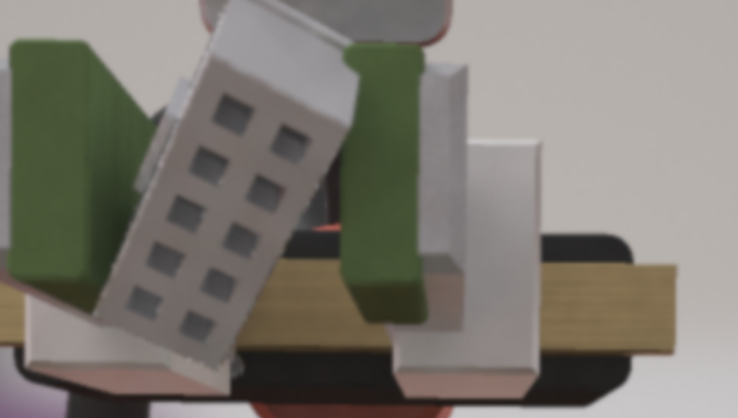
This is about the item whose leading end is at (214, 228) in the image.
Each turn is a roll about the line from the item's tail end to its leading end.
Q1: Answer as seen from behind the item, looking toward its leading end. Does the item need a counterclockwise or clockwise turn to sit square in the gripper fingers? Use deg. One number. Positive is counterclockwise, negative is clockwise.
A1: -29
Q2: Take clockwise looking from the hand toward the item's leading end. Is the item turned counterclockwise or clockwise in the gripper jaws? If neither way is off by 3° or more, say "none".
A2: counterclockwise
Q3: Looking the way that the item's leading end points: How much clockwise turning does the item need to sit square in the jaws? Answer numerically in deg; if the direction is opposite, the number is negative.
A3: 29
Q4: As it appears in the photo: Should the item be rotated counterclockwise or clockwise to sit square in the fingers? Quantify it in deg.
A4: counterclockwise, 29°
